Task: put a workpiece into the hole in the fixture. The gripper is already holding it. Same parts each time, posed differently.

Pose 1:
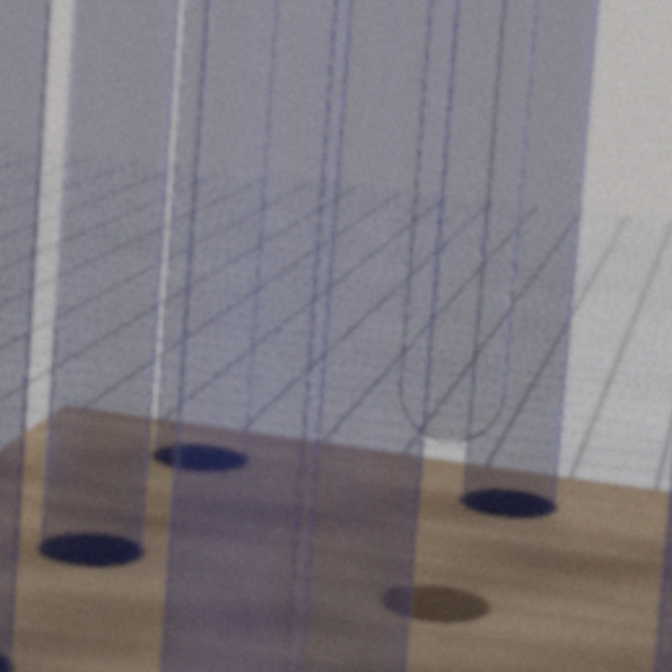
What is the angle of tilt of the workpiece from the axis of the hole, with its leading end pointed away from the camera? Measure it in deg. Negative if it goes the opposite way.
0
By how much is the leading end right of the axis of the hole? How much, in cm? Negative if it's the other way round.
0.0
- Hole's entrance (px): (435, 603)
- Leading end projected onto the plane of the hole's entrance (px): (434, 604)

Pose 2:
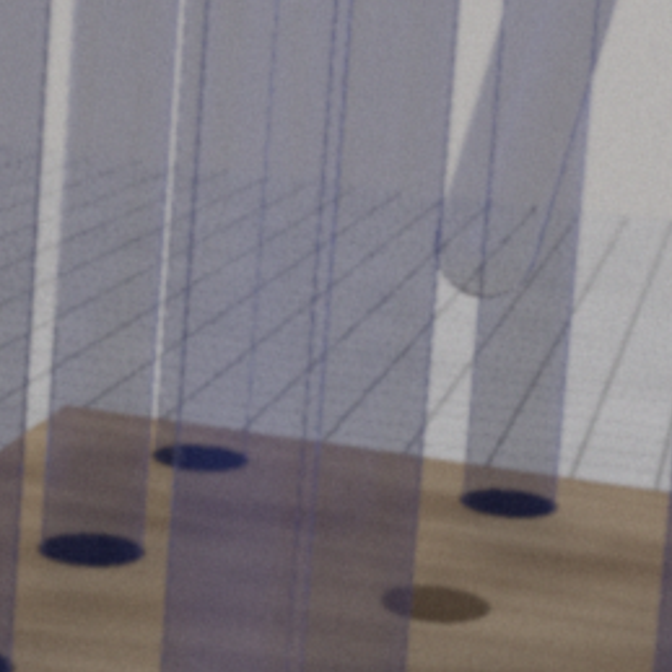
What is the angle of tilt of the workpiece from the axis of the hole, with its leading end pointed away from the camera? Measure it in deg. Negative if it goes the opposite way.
-8
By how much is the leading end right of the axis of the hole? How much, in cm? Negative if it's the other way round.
0.1
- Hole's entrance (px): (435, 603)
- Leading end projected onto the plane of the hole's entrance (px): (447, 584)

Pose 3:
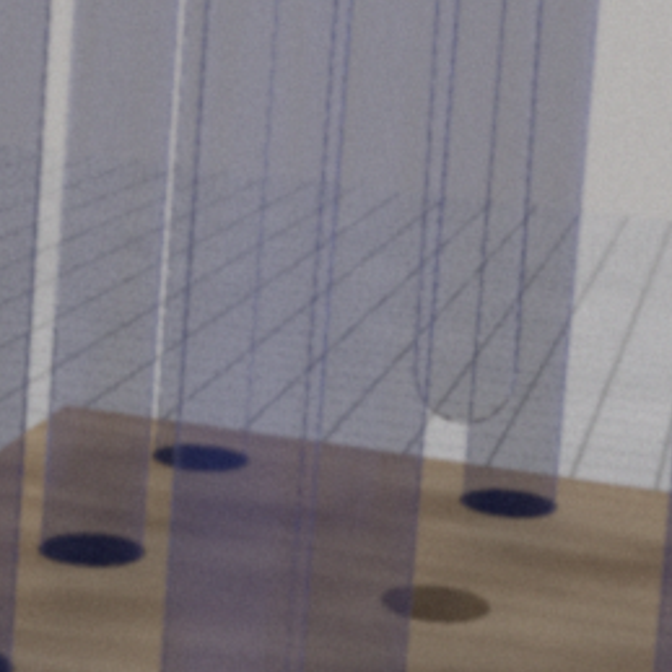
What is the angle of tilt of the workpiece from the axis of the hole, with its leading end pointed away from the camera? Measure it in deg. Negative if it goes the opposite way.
2
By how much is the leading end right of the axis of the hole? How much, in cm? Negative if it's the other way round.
0.1
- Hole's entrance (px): (435, 603)
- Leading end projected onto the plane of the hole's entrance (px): (449, 578)

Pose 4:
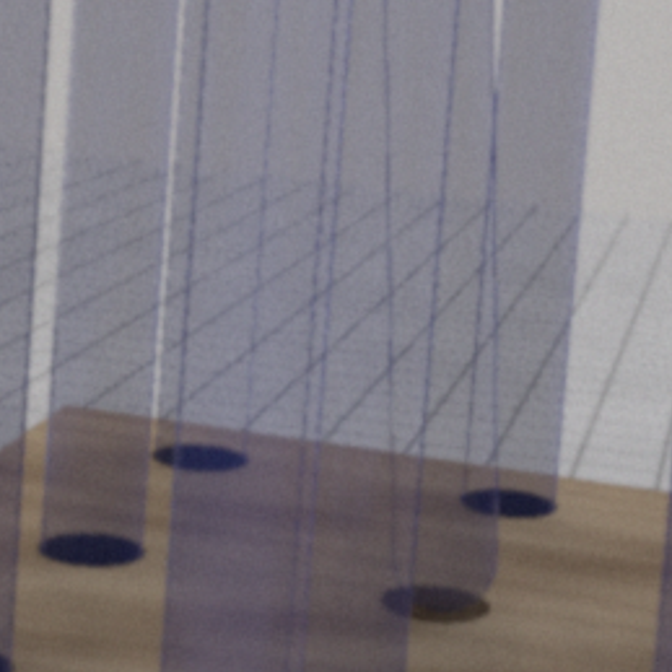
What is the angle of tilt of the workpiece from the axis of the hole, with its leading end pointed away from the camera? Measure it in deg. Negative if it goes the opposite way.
2
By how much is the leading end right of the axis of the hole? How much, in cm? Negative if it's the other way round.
0.1
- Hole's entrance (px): (435, 603)
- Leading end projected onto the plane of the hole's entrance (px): (445, 610)

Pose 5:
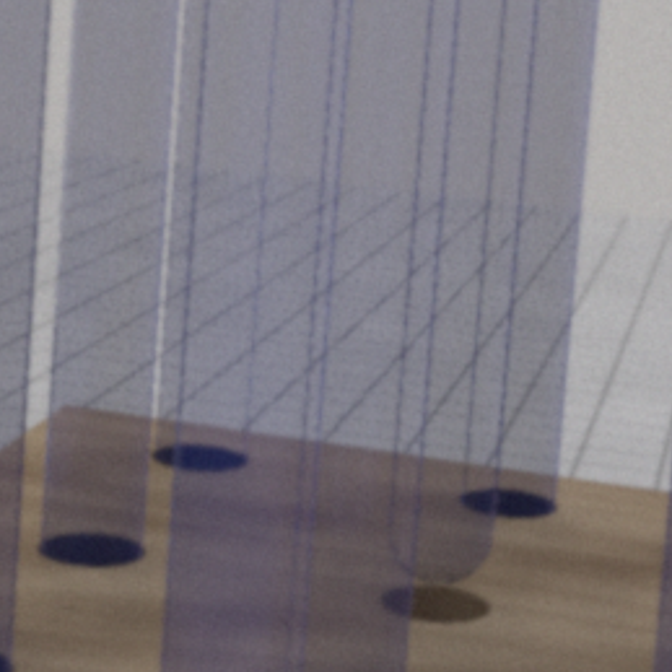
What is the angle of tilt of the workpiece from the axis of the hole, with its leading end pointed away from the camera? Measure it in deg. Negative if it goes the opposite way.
0
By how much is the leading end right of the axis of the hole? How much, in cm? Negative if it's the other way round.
0.0
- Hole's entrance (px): (435, 603)
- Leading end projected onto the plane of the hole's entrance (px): (435, 603)

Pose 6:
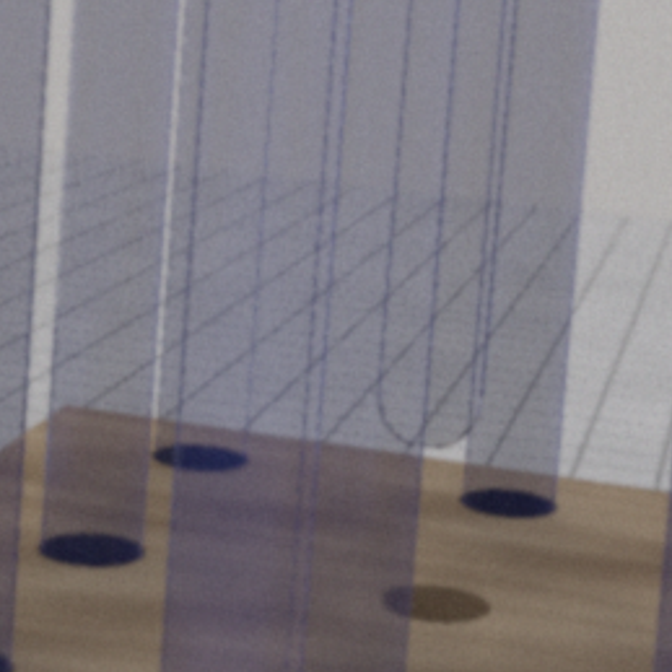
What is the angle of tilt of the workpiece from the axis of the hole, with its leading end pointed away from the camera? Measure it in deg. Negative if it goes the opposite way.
2
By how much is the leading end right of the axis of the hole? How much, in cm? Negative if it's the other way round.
-0.2
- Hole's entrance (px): (435, 603)
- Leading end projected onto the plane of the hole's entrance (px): (413, 596)

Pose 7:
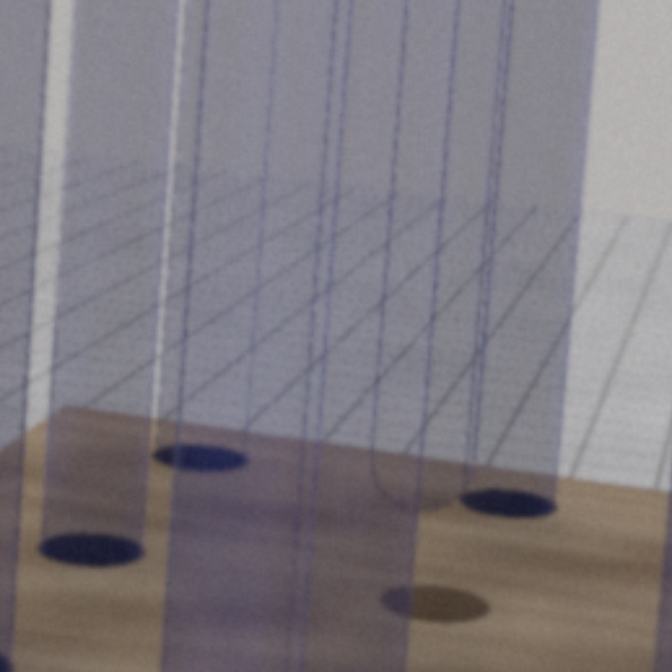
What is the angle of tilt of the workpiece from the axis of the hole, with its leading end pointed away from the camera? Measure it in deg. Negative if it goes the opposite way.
0
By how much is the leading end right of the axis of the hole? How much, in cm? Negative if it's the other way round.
-0.2
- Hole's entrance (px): (435, 603)
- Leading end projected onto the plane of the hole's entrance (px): (411, 598)

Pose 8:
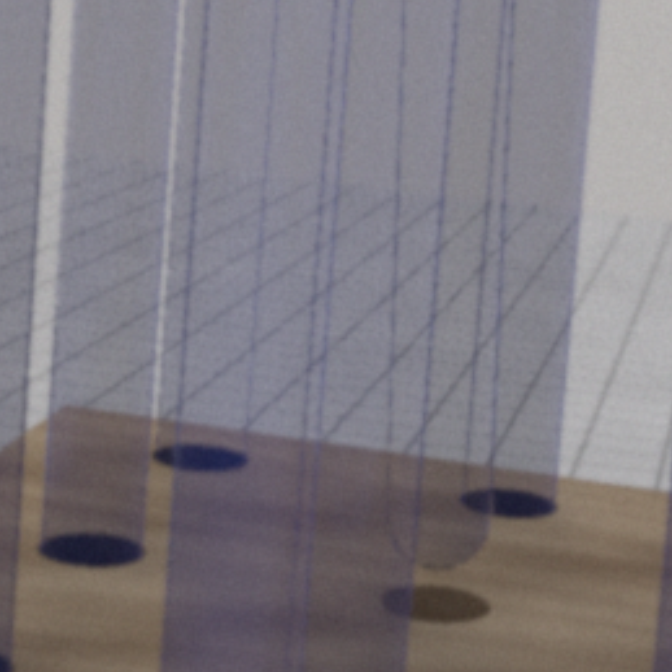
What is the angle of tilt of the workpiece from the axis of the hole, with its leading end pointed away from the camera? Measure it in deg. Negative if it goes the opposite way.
9
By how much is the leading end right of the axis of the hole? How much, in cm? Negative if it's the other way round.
0.0
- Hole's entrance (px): (435, 603)
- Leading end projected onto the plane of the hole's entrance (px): (433, 602)
